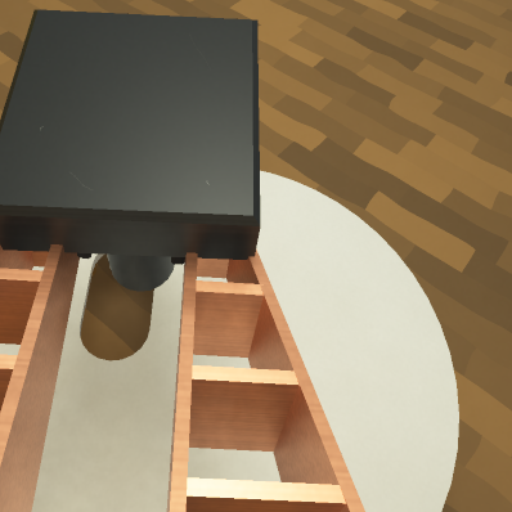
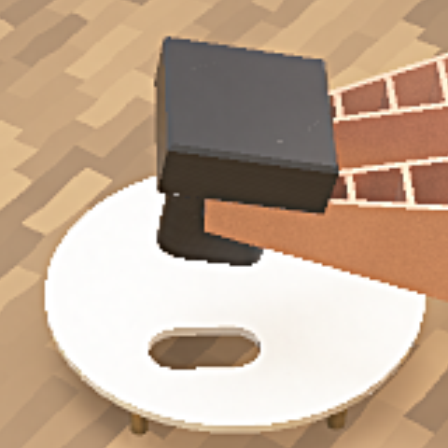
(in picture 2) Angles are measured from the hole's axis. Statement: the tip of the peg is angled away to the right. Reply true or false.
false
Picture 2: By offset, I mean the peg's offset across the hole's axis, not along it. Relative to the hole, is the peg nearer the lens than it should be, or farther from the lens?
Farther
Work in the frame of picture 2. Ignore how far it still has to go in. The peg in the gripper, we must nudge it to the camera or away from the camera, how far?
To the camera, 5.9 mm.
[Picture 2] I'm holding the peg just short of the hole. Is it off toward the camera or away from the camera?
It's off away from the camera.
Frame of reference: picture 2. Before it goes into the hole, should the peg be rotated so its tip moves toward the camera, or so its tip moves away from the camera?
It should be rotated so its tip moves toward the camera.
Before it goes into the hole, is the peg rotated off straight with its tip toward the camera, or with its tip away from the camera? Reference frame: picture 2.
It's rotated with its tip away from the camera.
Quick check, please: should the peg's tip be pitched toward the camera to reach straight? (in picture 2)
Yes
